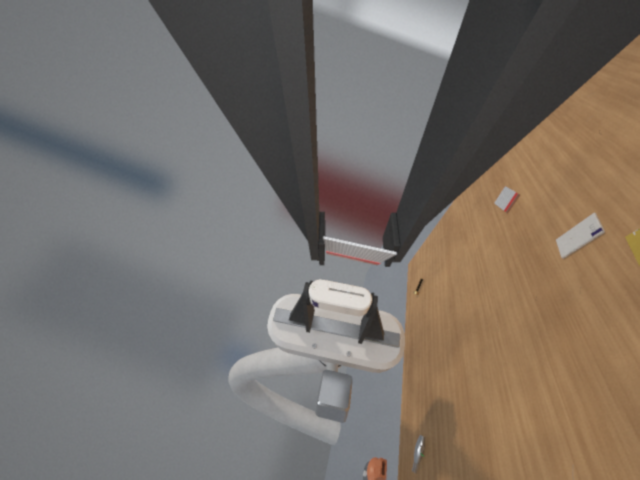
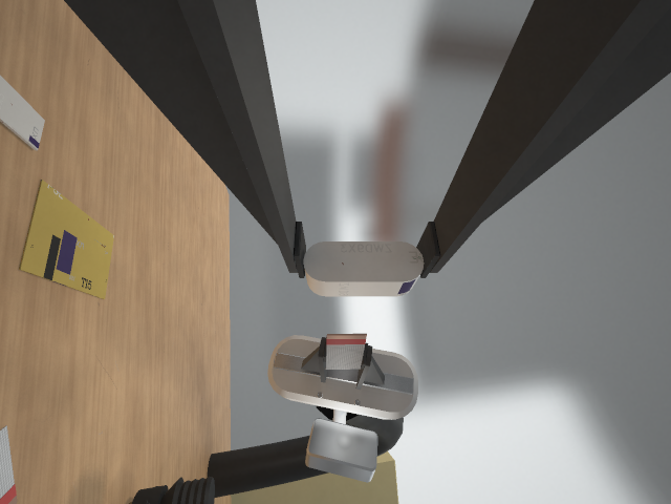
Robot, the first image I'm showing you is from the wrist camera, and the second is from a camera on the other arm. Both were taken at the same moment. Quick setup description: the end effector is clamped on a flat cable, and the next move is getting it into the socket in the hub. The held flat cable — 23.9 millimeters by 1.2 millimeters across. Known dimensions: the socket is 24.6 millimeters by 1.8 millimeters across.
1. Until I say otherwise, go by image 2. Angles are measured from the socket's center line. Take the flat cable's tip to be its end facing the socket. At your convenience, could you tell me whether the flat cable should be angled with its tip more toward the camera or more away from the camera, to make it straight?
Toward
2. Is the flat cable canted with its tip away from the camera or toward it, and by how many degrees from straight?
Tip away from the camera, 21°
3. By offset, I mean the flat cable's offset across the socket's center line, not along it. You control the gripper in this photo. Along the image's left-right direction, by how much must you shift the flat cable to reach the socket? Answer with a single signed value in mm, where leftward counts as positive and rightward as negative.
+2 mm
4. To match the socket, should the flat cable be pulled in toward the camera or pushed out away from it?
Pushed out
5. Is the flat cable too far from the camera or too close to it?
Too close to the camera, by 9 mm.
